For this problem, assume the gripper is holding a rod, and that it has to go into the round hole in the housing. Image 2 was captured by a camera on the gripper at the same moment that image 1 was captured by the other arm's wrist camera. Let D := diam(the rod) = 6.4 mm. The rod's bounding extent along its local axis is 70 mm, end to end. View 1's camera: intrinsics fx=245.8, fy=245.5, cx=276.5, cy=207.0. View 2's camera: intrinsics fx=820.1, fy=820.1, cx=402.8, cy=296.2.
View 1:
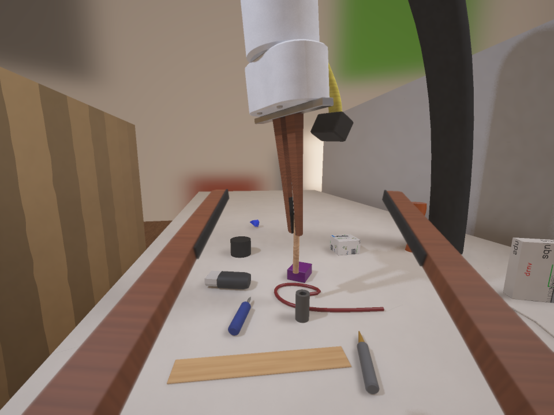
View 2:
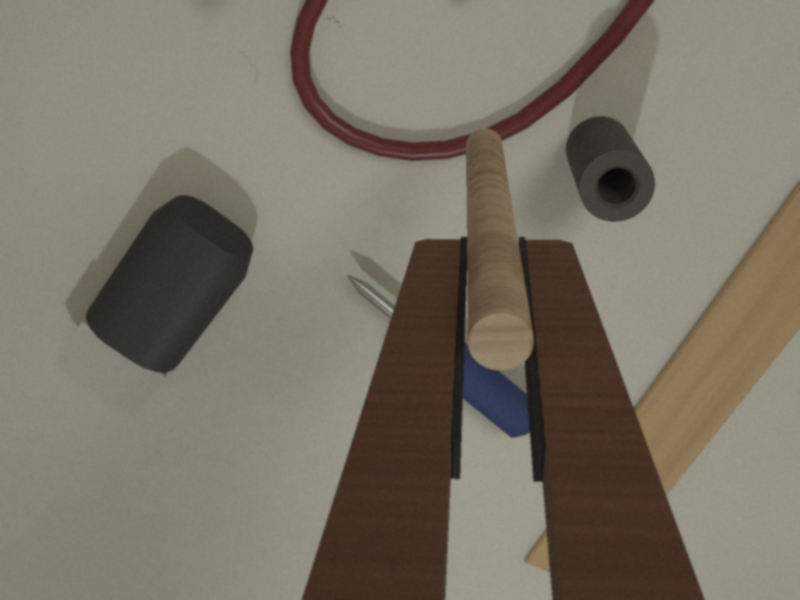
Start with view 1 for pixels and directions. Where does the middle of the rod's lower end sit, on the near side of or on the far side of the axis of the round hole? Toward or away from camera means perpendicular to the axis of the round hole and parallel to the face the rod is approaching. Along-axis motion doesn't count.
far side
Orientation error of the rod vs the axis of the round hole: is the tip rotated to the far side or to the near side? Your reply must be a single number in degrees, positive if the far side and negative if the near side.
1
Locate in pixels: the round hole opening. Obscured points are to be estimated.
(302, 293)
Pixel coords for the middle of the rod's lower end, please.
(295, 272)
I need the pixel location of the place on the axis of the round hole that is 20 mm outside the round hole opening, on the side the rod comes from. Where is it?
(303, 274)
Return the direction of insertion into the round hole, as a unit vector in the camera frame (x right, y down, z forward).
[-0.01, 0.98, 0.17]
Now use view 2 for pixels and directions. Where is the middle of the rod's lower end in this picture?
(484, 146)
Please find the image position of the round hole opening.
(617, 186)
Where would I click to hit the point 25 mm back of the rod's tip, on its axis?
(488, 192)
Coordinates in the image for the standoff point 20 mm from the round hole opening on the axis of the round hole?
(635, 223)
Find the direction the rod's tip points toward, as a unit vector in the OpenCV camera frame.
[0.07, -0.44, 0.90]
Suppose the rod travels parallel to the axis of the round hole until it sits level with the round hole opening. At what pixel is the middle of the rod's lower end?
(483, 133)
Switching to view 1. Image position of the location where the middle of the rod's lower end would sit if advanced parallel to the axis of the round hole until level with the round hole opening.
(295, 280)
